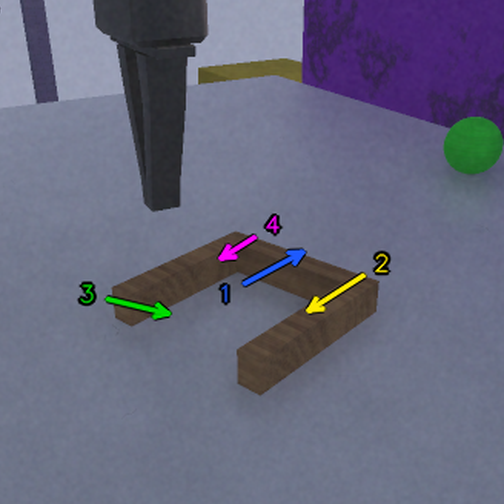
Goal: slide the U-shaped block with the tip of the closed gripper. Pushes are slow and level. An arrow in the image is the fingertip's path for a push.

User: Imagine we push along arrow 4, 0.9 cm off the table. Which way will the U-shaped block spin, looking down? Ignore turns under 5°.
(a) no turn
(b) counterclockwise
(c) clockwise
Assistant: b
